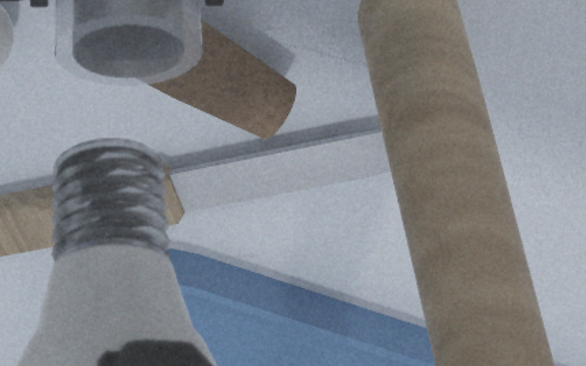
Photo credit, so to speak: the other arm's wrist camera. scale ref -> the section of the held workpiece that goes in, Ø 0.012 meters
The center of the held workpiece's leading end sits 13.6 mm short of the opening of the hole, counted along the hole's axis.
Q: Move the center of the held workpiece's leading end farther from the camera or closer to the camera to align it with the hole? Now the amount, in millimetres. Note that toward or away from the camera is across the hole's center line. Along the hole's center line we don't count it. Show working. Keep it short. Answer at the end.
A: Leading end at (108, 164), hole at (128, 52)
Gap along the axis ≈ 13.6 mm
Pushed straight in, it lands at (107, 52)
Its miss has a component of 0.6 px closer to the camera
Scale that way ≈ 4.2 px/mm
Offset = 0.6 / 4.2 = 0.1 mm
Answer: 0.1 mm farther
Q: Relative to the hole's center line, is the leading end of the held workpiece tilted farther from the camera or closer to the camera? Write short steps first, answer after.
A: Leading end at (108, 164)
10 mm back along its center line: (111, 253)
If it were straight, that would be at (108, 258)
The difference has a component of 4.2 px closer to the camera
At about 2.98 px/mm, that's 4.2 / 2.98 = 1.4 mm
Its back end leans asin(1.4 / 10) = 8° that way, so its leading end points farther from the camera
Answer: Farther
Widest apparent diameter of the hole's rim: 112 px
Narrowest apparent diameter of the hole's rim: 53 px
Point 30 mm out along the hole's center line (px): (132, 323)
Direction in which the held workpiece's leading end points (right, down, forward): [-0.04, -0.77, 0.64]
